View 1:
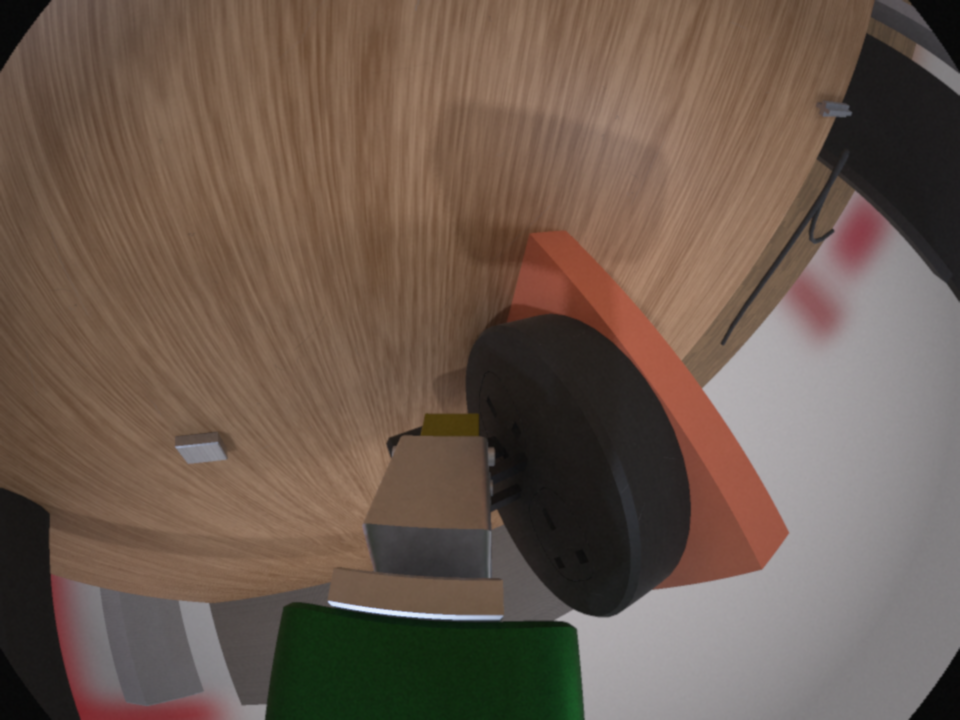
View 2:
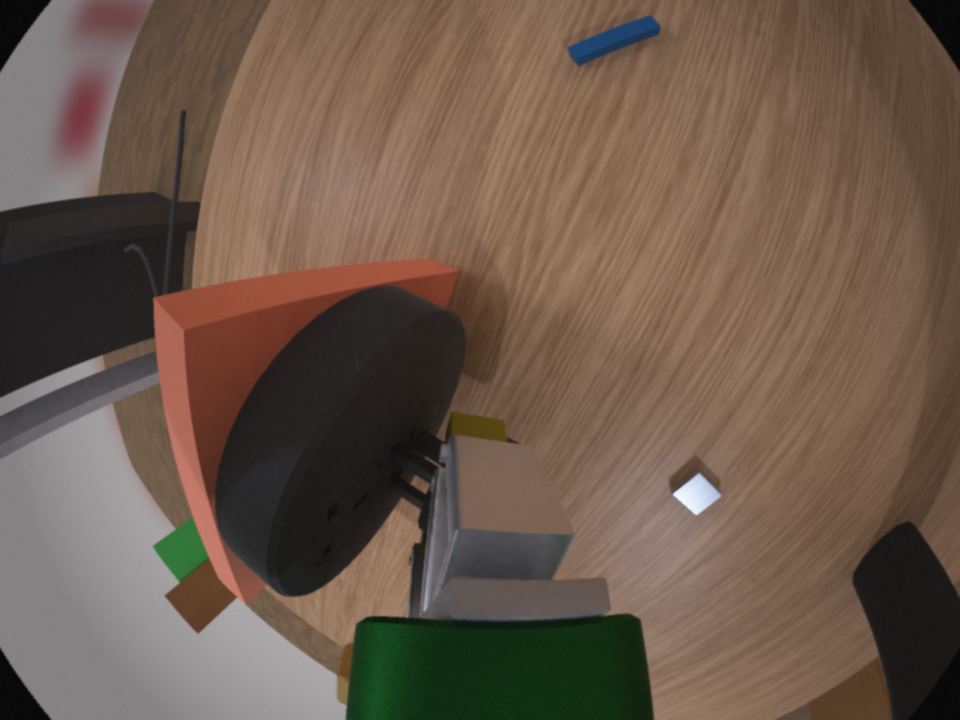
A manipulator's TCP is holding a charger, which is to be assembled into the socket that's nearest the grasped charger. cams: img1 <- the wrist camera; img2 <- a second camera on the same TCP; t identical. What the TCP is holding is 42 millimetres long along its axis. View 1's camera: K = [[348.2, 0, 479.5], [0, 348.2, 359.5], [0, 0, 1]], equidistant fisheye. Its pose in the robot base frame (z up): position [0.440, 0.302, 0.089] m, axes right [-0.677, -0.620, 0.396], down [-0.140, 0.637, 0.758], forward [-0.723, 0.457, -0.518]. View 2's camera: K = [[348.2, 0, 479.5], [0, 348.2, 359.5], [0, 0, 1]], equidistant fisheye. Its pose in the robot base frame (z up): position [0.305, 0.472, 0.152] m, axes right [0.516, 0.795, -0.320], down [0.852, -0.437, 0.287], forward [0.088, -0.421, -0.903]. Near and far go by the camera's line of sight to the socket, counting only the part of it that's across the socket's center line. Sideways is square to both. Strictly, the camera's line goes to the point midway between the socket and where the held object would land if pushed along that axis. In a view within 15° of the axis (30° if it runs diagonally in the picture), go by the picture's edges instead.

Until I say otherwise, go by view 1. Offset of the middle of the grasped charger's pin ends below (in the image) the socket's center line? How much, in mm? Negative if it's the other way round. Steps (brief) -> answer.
Leading end at [509, 458], socket at [499, 422]
Gap along the axis ≈ 0.9 mm
Pushed straight in, it lands at [511, 457]
Its miss has a component of 36.8 px down in the image
Scale that way ≈ 2.54 px/mm
Offset = 36.8 / 2.54 = 14.5 mm
Final answer: 14.5
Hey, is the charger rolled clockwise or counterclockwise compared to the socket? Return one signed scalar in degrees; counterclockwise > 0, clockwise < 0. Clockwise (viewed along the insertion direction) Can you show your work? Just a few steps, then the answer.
Across its leading end, its midline runs from [495, 438] to [524, 480]
Matched to the socket, that would run from [495, 434] to [523, 483]
So it's rolled about 15° counterclockwise
Final answer: 15
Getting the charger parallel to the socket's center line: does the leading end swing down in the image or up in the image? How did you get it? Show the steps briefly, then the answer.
Leading end at [509, 458]
10 mm back along its center line: [486, 468]
If it were straight, that would be at [486, 467]
The difference has a component of 1.2 px down in the image
At about 2.58 px/mm, that's 1.2 / 2.58 = 0.5 mm
Its tail end leans asin(0.5 / 10) = 3° that way, so its leading end points up in the image
Final answer: down
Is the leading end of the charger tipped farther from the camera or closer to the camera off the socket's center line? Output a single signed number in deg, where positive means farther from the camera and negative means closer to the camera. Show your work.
If it were straight, the charger would be seen about 71° from end-on
It's seen about 71° from end-on
Its tail end leans 71 - 71 = 0°
Final answer: 0
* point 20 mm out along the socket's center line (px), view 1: [451, 439]
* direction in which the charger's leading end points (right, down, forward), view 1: [0.89, -0.29, 0.35]
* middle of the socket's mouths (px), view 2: [416, 443]
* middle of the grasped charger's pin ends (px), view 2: [406, 450]
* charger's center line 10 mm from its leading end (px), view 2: [428, 463]
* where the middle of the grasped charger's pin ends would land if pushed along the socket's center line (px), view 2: [404, 449]
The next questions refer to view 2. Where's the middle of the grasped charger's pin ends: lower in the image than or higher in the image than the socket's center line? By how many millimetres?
lower, 4.4 mm
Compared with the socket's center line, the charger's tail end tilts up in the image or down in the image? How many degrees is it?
down, 2°
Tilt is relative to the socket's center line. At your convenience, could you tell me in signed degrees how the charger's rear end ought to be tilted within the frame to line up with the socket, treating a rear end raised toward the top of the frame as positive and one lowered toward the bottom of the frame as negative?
+2°
